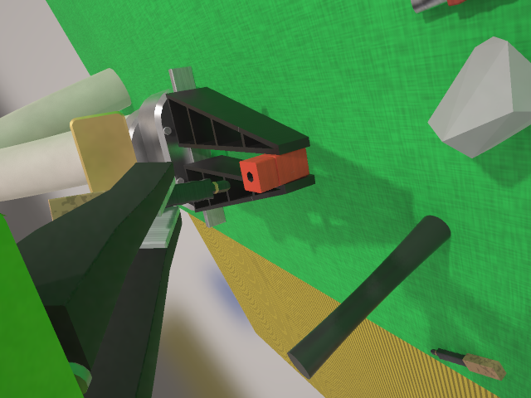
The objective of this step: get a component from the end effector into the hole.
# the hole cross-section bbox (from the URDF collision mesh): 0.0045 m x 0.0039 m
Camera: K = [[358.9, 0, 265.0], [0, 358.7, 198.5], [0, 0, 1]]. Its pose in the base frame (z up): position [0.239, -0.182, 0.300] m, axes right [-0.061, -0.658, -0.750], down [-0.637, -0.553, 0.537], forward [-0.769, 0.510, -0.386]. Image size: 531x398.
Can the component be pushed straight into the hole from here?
No. Swing the component's back end 8° down in the image, pivoting on its tip. Twist it 8° clockwise, as seen from its back end. Shift the component 2 mm farther from the camera. Then guide it straight in.
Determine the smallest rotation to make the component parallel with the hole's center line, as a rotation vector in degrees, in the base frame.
[6, -5, -1]
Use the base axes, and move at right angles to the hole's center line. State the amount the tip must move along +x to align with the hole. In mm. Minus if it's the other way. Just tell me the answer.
-1
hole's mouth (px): (250, 177)
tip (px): (228, 185)
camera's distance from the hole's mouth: 13.8 cm
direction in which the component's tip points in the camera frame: [0.83, -0.18, 0.53]
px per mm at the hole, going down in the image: 2.6
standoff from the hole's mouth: 11 mm
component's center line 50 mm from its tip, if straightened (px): (82, 235)
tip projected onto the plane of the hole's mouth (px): (252, 176)
